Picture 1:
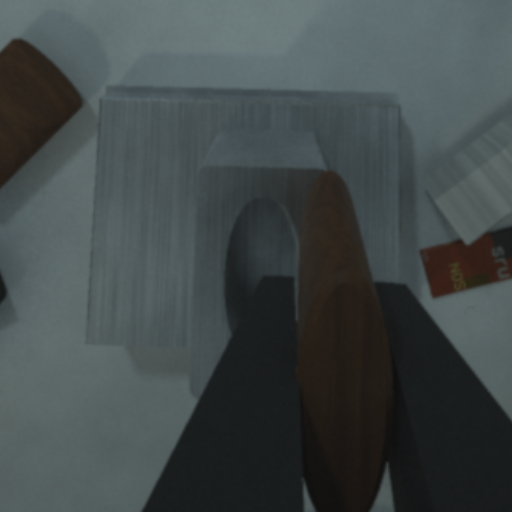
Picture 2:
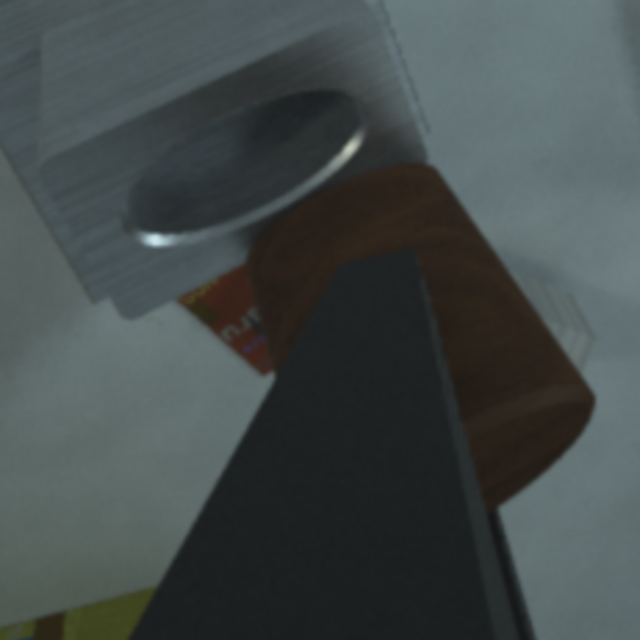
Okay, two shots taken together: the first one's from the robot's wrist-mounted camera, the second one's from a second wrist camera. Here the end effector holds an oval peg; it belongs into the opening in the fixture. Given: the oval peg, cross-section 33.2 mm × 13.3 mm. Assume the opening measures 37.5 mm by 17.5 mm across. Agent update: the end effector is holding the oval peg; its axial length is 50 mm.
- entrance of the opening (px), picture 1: (260, 281)
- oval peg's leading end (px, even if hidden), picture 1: (328, 242)
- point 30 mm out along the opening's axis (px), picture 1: (256, 370)
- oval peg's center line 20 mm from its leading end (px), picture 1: (332, 287)
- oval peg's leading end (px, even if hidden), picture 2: (343, 216)
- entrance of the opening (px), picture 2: (249, 165)
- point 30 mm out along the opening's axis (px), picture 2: (297, 307)
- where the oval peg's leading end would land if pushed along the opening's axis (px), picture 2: (340, 210)
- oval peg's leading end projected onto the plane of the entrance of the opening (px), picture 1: (327, 239)
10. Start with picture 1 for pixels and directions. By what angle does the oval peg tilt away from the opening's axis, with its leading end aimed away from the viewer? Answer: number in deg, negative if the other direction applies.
0.6
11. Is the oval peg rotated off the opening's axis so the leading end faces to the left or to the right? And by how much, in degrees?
3.5° right
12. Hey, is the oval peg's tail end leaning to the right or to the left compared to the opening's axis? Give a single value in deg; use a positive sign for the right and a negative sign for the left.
-3.5
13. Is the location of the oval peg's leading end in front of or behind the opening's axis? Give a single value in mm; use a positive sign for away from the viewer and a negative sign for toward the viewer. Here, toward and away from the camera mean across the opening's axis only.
-8.2
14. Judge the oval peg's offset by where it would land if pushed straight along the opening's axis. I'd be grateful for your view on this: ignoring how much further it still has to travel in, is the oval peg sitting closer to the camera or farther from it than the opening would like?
closer
